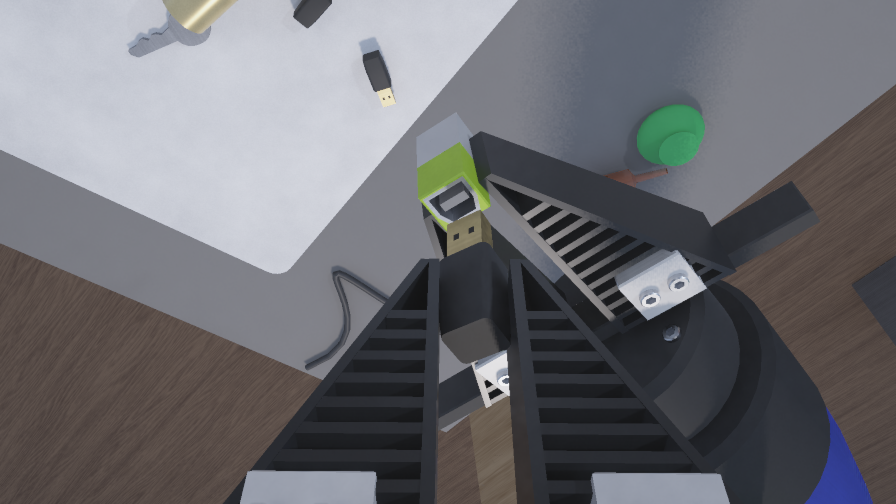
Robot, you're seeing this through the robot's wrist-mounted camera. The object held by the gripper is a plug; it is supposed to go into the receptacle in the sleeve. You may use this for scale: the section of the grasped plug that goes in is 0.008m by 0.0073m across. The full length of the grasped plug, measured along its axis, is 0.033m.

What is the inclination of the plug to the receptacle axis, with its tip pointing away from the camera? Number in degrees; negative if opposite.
-2.5
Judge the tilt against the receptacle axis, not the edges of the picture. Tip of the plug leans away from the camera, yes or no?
No
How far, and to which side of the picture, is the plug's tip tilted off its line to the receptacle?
3.3° to the right
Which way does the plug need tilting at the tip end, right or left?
Left
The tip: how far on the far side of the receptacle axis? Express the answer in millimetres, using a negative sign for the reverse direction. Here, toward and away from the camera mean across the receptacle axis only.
2.5
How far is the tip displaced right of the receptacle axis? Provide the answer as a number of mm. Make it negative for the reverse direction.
3.0
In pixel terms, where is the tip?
(472, 228)
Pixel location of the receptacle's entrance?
(454, 203)
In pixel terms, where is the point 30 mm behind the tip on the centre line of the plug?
(475, 331)
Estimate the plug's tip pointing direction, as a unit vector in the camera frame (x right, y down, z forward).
[0.00, -0.65, 0.76]
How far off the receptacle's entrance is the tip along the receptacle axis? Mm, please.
6.4 mm
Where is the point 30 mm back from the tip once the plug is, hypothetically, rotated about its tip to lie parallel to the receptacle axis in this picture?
(484, 325)
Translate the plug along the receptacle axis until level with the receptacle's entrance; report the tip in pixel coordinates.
(469, 211)
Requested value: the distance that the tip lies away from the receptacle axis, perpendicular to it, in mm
4.0 mm
